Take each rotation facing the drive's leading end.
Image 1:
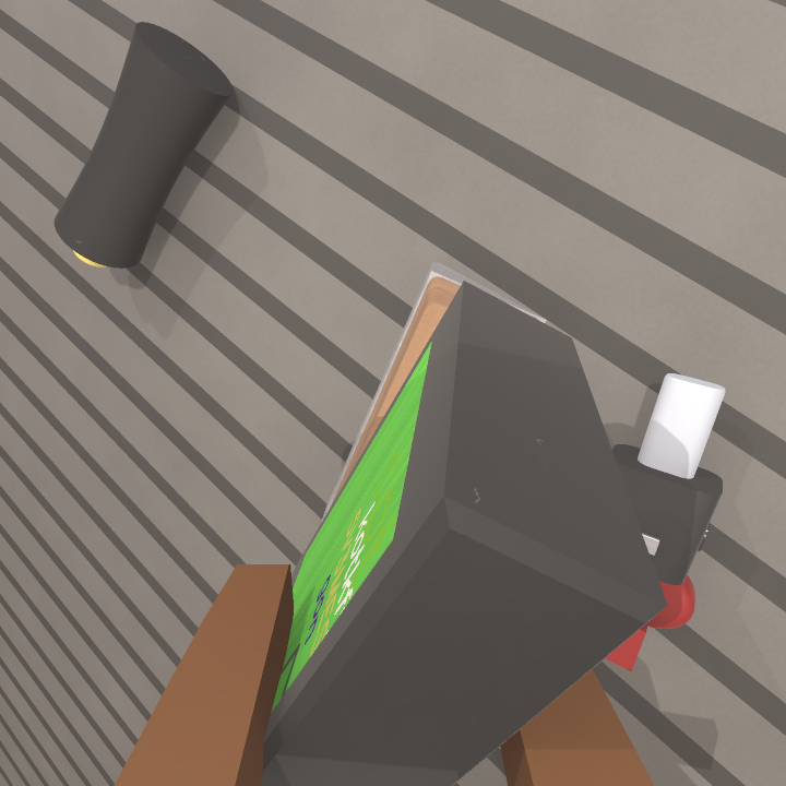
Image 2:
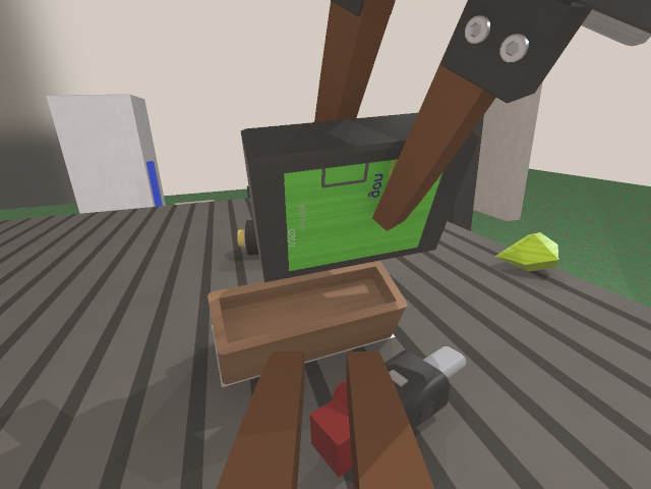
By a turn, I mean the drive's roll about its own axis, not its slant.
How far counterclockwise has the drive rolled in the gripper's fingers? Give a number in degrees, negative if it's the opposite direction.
26.0

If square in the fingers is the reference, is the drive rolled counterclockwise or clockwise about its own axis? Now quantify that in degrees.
Counterclockwise, 26.0 deg
